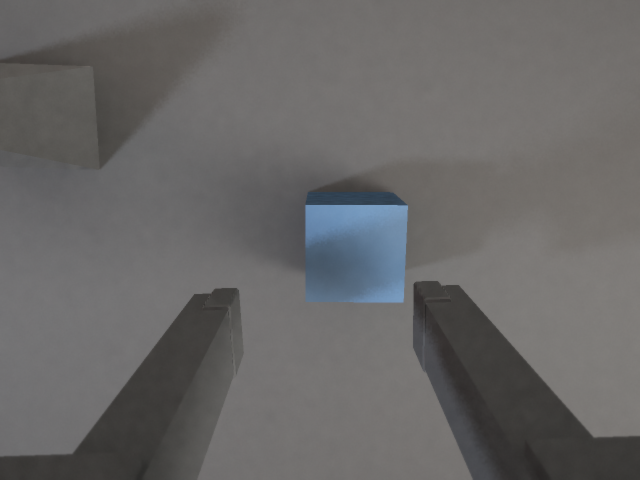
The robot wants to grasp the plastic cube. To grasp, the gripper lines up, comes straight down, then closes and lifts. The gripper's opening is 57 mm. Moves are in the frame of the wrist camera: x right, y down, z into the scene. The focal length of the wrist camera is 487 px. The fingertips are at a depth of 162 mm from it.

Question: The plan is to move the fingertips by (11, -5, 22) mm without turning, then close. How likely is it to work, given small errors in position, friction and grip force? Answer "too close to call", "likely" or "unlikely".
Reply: too close to call

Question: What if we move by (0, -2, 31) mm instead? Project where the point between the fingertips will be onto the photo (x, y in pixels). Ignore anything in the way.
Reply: (326, 300)

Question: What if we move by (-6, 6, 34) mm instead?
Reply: (310, 320)
